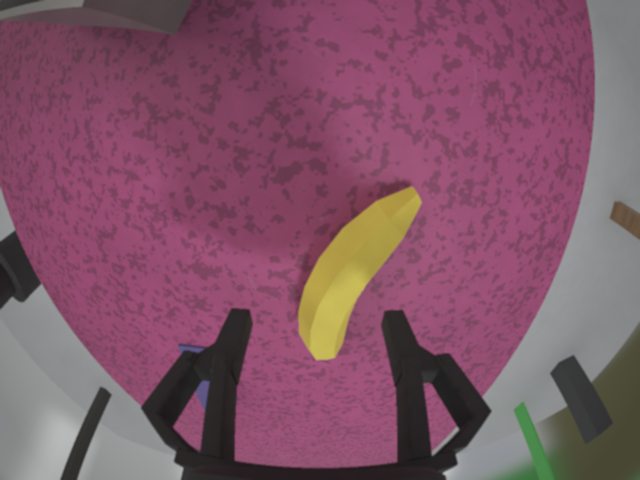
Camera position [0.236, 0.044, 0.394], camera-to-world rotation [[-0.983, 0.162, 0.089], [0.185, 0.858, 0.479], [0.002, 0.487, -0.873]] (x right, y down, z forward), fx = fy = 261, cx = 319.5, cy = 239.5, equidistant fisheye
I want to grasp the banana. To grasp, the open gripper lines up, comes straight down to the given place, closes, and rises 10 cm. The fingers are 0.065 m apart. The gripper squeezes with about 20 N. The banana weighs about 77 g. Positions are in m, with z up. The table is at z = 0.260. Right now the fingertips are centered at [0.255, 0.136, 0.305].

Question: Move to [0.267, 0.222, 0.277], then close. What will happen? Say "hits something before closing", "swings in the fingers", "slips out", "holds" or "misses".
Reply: misses

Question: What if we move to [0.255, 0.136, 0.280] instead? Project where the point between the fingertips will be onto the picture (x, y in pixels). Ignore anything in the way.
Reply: [317, 286]

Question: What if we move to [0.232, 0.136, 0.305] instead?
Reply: [362, 312]
